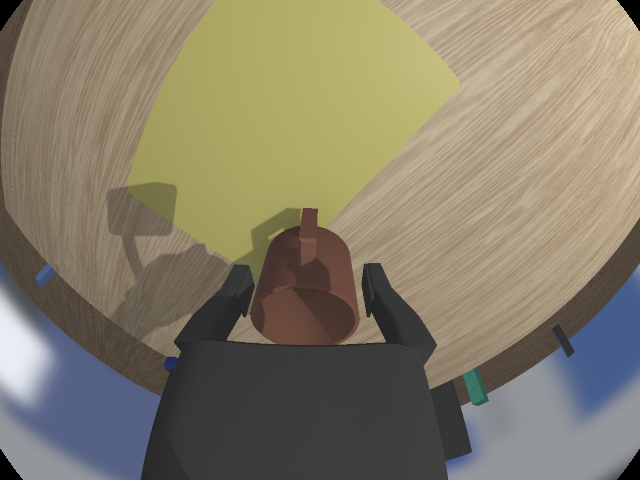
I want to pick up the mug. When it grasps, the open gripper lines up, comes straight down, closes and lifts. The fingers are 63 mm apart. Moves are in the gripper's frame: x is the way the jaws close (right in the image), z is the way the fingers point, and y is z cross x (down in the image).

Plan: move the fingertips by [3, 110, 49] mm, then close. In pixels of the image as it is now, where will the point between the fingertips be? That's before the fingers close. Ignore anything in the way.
[317, 321]

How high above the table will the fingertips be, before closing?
43 mm

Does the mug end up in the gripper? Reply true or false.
false

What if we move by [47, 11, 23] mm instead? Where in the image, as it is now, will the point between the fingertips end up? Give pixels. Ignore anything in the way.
[378, 263]

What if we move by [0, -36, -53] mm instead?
[290, 307]
